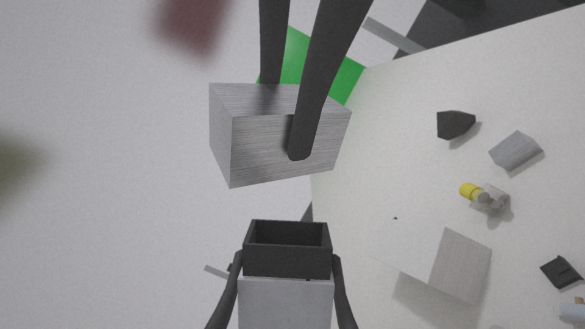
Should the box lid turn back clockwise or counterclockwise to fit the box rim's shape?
clockwise

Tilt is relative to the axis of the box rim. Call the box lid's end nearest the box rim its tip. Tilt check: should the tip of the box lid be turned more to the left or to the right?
right

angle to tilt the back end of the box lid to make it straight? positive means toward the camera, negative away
-19°

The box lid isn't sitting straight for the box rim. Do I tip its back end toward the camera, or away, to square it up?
Away

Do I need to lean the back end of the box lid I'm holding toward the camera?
No.

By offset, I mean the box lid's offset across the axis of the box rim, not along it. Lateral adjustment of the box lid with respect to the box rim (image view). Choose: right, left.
Right

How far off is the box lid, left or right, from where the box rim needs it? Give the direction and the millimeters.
7.6 mm left

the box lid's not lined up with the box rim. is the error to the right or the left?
to the left

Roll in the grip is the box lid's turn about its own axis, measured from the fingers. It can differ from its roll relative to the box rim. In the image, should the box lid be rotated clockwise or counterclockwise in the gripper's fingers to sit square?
clockwise

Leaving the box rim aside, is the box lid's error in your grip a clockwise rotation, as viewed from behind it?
No
